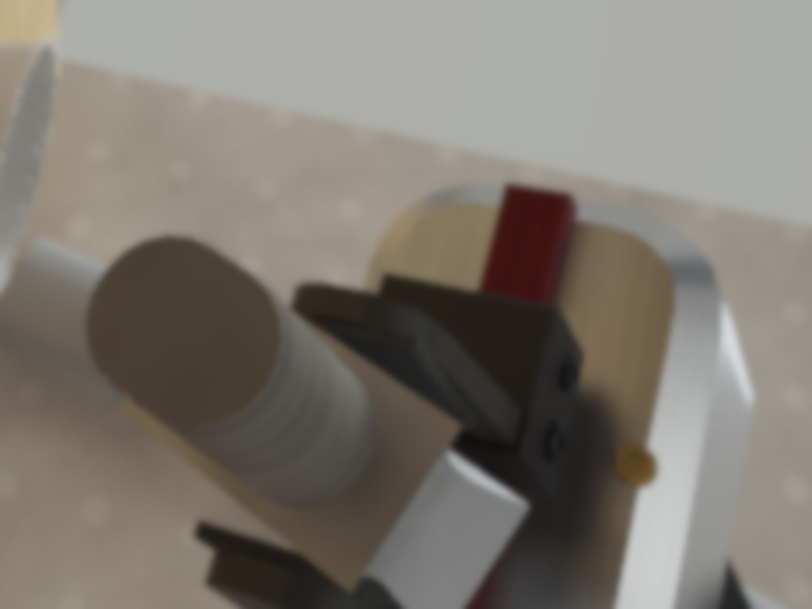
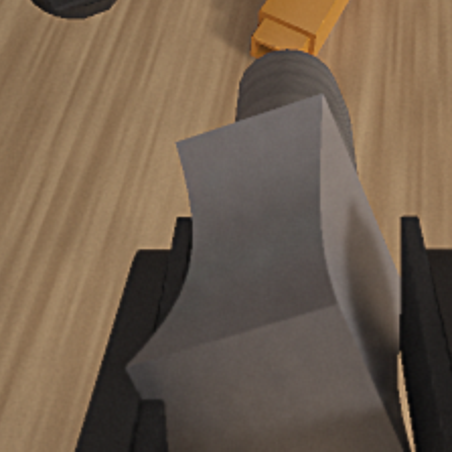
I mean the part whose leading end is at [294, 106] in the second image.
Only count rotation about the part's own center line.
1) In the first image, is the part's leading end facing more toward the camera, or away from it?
Toward
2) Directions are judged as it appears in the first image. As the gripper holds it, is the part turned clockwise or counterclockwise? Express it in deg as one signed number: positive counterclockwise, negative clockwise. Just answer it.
-20
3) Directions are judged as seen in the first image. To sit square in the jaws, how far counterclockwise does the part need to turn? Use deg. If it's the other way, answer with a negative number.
20
